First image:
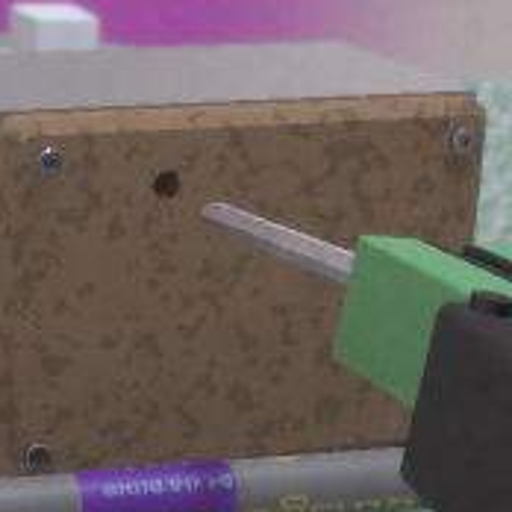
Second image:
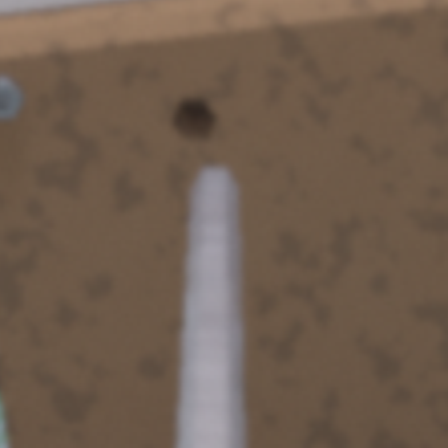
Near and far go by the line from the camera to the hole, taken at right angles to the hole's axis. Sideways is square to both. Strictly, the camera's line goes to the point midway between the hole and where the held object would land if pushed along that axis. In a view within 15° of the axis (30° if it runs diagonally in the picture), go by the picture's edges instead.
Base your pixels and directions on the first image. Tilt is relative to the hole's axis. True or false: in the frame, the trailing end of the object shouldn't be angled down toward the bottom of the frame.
False

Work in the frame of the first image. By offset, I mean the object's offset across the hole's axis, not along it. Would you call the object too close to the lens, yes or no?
No

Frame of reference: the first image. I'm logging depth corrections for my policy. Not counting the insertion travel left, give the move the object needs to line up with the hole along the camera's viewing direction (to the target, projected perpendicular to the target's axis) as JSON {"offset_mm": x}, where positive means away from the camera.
{"offset_mm": -3.2}

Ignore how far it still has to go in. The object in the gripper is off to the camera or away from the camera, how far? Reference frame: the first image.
Away from the camera, 3.2 mm.

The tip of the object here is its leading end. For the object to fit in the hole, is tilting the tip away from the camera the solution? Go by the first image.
Yes

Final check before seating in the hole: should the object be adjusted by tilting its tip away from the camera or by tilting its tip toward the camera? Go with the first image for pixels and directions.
It should be adjusted by tilting its tip 2° away from the camera.

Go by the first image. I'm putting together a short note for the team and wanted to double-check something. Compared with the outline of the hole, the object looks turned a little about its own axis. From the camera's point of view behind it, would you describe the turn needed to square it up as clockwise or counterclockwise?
Counterclockwise

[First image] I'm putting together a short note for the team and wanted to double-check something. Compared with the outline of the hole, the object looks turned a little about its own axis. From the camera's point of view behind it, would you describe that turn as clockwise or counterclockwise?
Clockwise
